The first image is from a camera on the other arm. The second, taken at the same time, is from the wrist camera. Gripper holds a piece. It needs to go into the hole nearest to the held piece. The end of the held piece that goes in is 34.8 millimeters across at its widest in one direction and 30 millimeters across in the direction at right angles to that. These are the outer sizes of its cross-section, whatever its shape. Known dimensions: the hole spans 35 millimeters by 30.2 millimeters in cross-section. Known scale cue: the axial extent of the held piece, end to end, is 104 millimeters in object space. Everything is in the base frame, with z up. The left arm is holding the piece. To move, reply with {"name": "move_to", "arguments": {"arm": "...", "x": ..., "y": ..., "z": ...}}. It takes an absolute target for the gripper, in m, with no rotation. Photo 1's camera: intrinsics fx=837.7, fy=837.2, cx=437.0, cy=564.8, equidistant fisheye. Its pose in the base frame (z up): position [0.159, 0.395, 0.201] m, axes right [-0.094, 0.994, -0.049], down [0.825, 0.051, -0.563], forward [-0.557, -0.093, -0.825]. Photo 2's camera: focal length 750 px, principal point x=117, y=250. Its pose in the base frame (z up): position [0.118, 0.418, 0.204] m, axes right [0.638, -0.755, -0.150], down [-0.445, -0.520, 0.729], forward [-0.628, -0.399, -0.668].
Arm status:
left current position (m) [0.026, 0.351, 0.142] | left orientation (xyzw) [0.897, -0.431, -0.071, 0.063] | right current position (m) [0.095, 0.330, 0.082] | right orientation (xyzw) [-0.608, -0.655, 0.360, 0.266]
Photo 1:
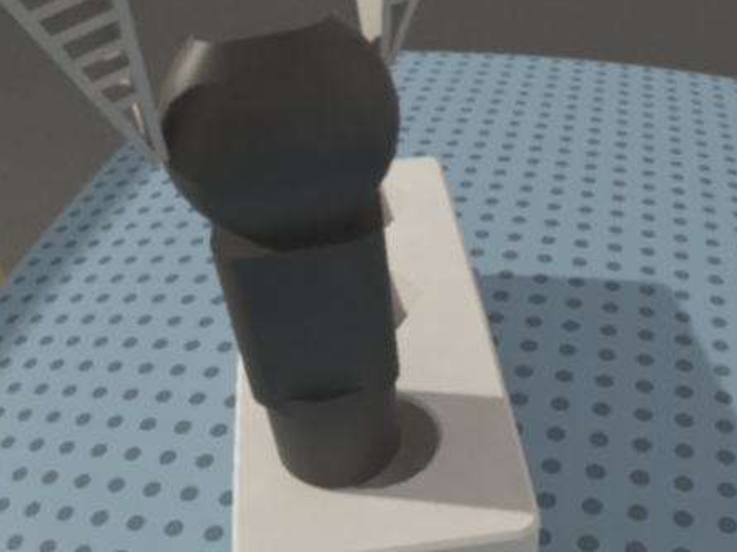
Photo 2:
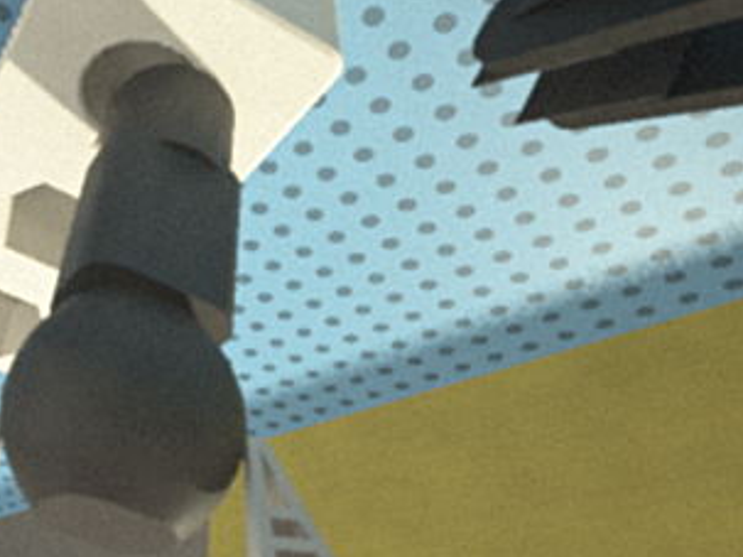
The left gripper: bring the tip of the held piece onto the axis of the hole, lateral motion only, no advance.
{"name": "move_to", "arguments": {"arm": "left", "x": 0.024, "y": 0.359, "z": 0.142}}
